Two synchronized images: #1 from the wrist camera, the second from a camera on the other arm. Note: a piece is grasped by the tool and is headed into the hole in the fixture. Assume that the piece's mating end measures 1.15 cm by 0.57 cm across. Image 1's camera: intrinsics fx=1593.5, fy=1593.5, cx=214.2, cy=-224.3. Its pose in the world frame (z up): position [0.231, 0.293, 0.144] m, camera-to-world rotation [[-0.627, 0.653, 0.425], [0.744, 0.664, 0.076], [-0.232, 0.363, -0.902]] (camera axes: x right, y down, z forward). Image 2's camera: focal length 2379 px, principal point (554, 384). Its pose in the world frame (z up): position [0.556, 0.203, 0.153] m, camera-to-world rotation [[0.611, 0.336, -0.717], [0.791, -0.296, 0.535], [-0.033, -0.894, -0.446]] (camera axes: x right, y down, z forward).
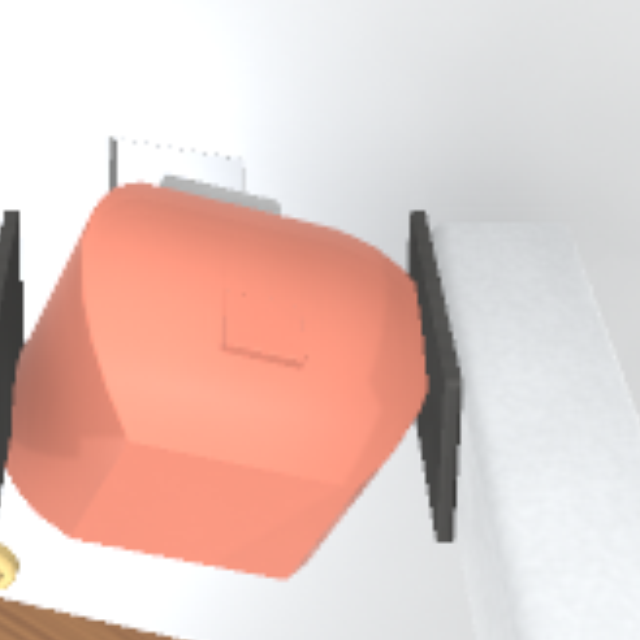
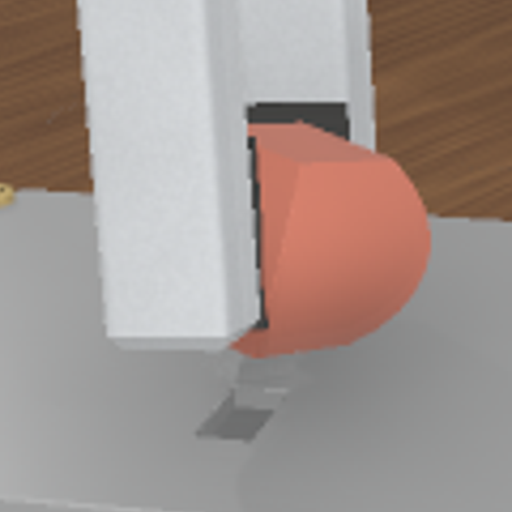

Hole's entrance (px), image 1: (175, 181)
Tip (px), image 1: (211, 204)
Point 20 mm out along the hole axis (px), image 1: (114, 321)
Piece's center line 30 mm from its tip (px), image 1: (211, 513)
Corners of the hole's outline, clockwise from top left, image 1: (109, 138), (242, 160), (240, 223), (109, 200)
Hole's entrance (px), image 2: (241, 413)
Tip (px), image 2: (247, 373)
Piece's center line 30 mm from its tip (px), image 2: (301, 142)
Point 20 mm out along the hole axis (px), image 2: (226, 264)
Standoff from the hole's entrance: 3 mm
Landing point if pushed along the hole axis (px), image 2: (249, 397)
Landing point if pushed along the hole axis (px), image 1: (219, 183)
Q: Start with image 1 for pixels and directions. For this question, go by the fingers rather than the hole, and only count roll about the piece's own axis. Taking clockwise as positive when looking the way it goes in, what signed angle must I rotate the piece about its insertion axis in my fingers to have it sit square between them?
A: -20°
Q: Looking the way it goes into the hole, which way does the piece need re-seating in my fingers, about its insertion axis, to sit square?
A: Counterclockwise
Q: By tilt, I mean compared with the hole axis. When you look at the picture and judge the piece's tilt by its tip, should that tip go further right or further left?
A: The tip should go further right.
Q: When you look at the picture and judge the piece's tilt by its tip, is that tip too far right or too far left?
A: The tip is too far left.
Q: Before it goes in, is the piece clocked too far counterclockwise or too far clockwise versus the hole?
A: clockwise
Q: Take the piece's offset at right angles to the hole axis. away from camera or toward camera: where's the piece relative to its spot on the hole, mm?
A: toward camera, 2 mm
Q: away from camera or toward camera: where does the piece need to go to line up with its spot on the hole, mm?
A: away from camera, 2 mm
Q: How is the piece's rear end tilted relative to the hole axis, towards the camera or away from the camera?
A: Away
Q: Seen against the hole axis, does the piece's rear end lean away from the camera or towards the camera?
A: Away
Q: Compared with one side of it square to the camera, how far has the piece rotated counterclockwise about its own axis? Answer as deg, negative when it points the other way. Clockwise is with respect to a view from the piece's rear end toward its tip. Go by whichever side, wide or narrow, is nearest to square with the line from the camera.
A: -20
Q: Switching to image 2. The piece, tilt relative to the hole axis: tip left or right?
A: Left
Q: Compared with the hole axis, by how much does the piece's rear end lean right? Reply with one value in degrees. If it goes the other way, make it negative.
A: 18
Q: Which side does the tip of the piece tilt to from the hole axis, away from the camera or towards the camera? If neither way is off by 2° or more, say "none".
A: Towards
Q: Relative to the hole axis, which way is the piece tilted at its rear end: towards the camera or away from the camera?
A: Away
